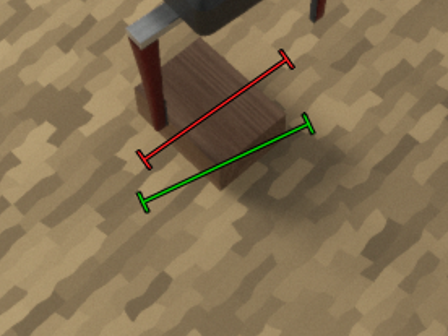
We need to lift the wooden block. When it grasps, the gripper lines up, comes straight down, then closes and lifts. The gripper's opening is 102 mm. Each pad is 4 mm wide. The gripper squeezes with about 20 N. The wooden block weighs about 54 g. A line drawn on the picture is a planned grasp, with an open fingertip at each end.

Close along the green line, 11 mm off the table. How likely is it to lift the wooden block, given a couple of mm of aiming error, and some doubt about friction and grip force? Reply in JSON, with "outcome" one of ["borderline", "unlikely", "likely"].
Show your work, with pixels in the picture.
Open fingertips: [142, 202] and [308, 123]
Way in: clear.
The fingers overlap it by 15 mm from their tips.
They meet a corner or a slope.
That's too steep for friction to hold.
Answer: {"outcome": "unlikely"}
